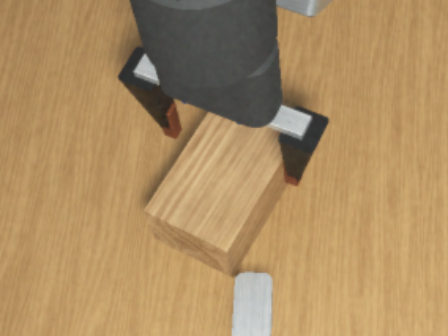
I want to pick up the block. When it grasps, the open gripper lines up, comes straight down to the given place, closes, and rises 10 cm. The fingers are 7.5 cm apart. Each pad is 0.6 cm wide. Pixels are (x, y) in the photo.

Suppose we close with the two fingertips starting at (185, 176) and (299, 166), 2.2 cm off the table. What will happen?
A finger hits the block on the way in.
